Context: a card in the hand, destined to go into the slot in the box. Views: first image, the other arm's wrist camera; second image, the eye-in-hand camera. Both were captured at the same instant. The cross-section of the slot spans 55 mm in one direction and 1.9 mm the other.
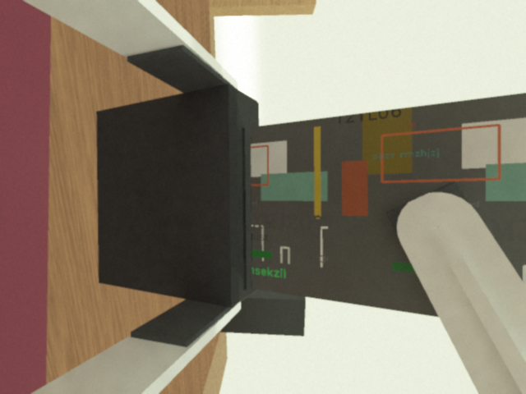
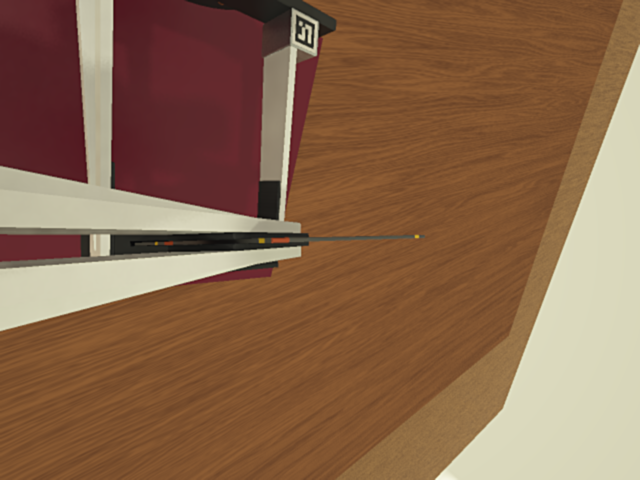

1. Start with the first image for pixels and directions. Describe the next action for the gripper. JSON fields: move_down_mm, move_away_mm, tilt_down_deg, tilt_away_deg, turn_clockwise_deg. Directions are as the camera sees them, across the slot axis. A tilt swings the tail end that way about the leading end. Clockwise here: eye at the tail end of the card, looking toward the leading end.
{"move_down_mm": 0.3, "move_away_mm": -0.2, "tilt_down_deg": 0, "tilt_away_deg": 0, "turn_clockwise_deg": 0}
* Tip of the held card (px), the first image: [251, 207]
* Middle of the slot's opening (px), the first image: [244, 208]
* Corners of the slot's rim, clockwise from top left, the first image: [241, 128], [244, 129], [246, 287], [243, 289]
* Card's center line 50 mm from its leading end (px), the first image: [421, 210]
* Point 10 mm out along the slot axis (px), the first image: [271, 209]
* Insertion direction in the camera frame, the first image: [-0.90, 0.01, 0.44]
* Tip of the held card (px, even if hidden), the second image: [205, 242]
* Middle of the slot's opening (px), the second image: [201, 241]
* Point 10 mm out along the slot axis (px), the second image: [212, 241]
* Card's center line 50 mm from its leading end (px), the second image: [276, 240]
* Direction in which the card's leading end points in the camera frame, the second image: [-0.68, 0.02, 0.73]
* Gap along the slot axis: 3 mm
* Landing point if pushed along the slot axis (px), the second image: [202, 242]
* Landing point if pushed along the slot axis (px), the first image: [244, 207]
